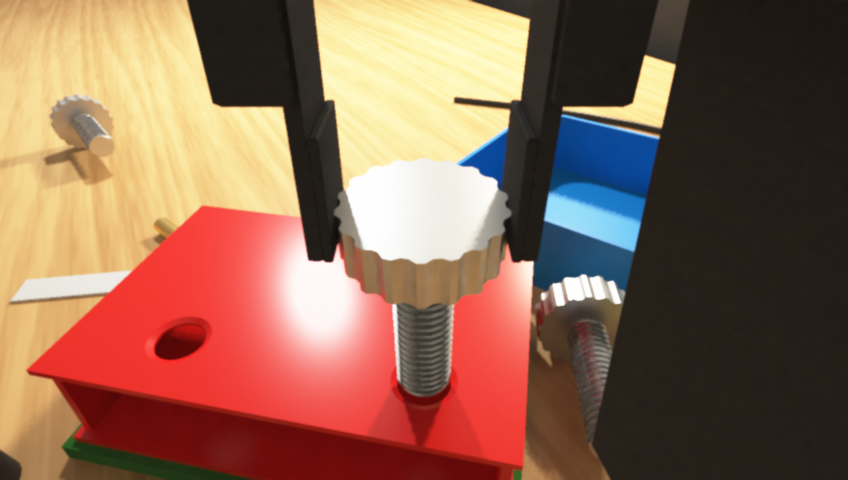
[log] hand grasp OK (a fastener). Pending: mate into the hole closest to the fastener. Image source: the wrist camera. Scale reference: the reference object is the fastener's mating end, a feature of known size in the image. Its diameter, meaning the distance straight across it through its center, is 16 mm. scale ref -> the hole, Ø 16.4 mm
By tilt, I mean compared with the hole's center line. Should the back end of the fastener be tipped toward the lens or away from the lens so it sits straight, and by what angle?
Away from the lens, 4°
